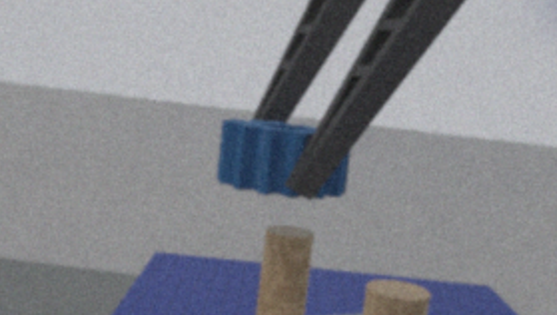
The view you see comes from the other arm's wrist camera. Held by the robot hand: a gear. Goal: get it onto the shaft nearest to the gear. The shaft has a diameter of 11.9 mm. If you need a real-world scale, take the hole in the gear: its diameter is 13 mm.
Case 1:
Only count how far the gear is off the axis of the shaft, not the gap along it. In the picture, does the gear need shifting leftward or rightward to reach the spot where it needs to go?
It needs shifting rightward.
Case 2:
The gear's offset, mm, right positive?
-3.4 mm
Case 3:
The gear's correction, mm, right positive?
3.4 mm
